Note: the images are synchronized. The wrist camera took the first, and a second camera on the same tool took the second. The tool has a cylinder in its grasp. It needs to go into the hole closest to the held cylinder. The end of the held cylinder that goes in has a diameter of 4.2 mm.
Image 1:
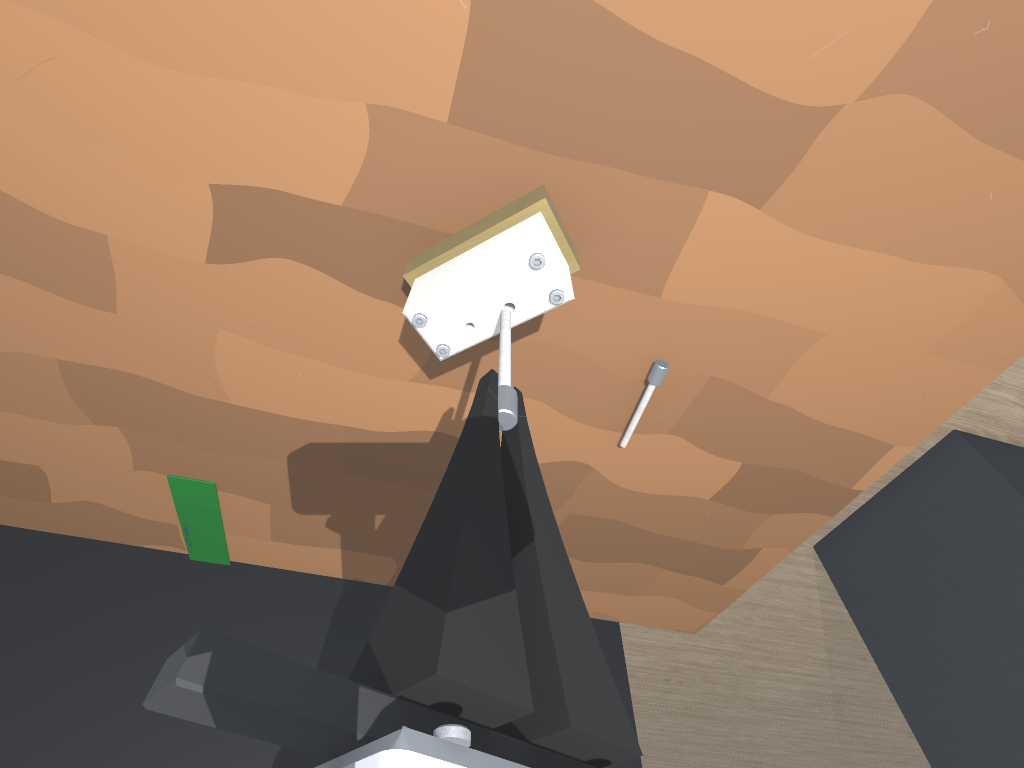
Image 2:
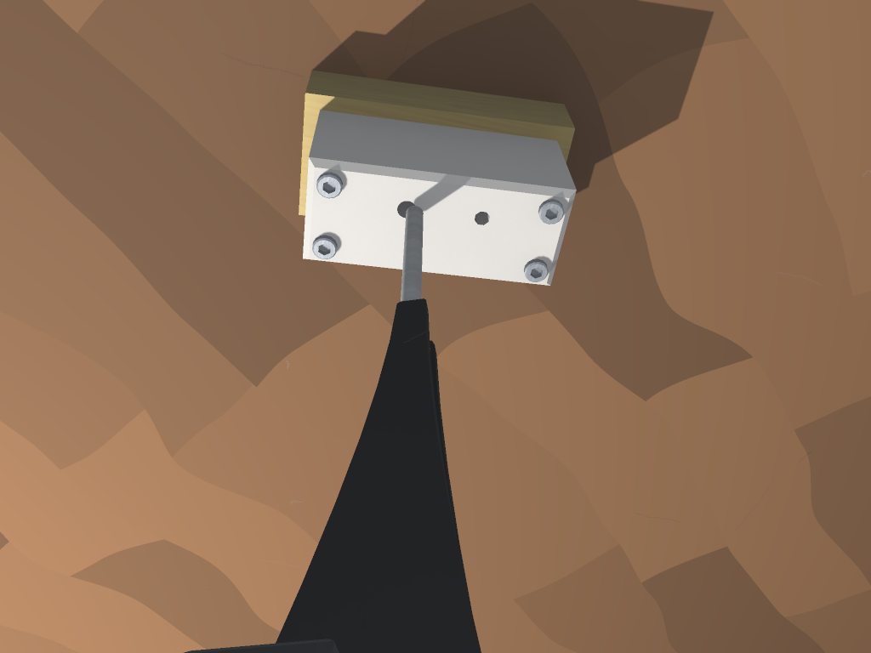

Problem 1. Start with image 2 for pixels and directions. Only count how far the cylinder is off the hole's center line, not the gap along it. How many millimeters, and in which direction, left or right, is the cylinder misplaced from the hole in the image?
2 mm, right
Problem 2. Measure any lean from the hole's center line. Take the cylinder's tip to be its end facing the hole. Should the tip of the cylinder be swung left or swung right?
It should be swung left.
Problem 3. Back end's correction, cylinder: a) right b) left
a
